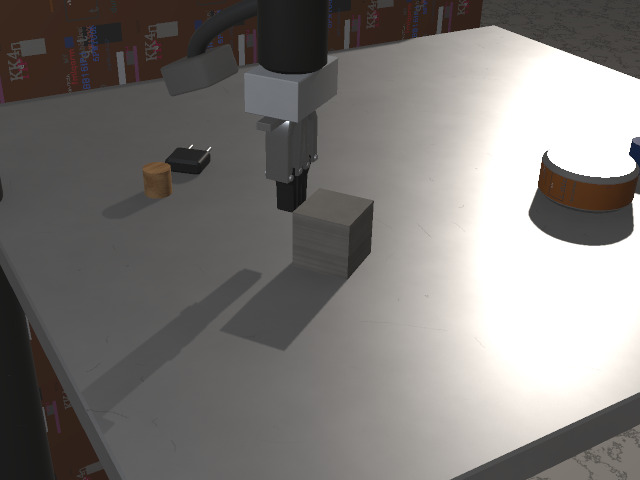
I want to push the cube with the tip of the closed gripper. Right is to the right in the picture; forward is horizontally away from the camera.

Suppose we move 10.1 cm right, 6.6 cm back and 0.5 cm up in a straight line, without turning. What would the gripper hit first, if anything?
The cube
